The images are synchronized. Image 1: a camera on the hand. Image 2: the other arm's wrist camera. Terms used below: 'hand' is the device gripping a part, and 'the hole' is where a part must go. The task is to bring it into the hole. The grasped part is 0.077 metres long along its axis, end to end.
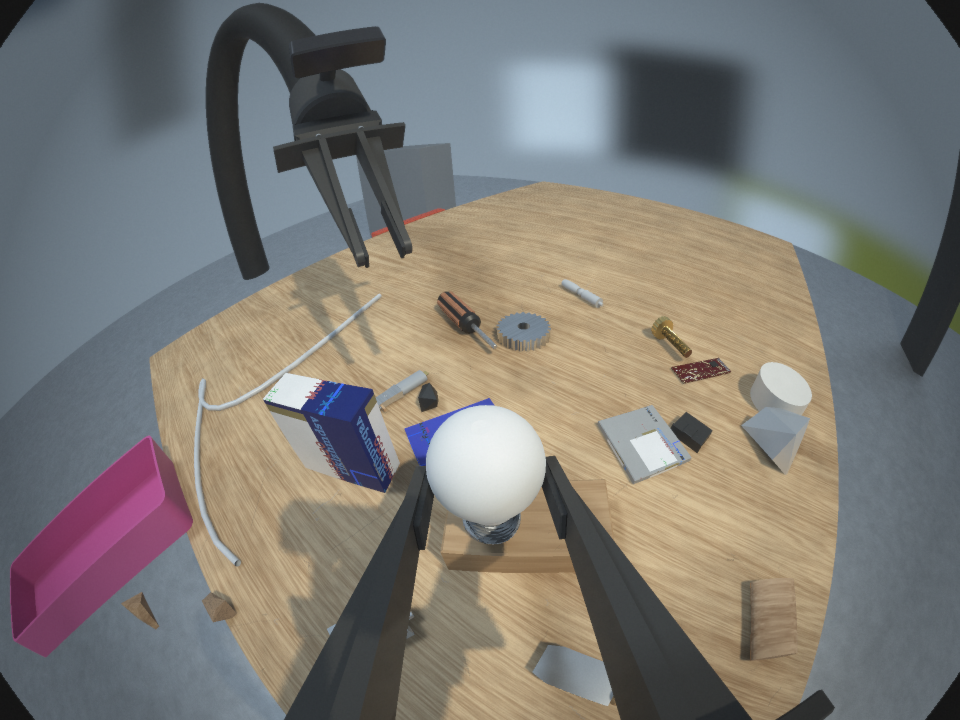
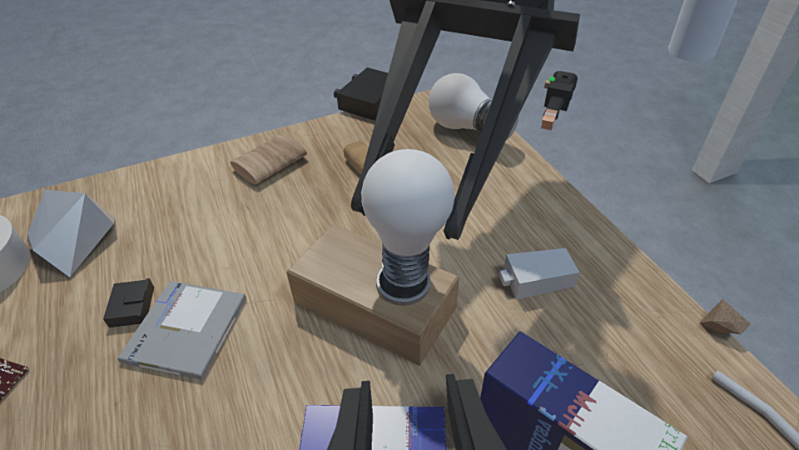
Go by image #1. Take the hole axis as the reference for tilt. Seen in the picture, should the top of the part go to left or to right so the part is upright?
right
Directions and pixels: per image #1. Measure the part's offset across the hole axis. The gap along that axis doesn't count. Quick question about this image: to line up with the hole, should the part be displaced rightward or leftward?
It should be displaced leftward.
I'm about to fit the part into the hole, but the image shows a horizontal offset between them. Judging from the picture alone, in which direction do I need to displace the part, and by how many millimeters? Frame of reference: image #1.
Left, 1.0 mm.
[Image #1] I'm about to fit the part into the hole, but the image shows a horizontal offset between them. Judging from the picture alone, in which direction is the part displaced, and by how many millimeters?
Right, 1.0 mm.
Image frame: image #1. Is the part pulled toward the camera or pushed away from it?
pulled
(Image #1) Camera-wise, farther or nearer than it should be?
Nearer
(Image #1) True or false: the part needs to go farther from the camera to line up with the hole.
True
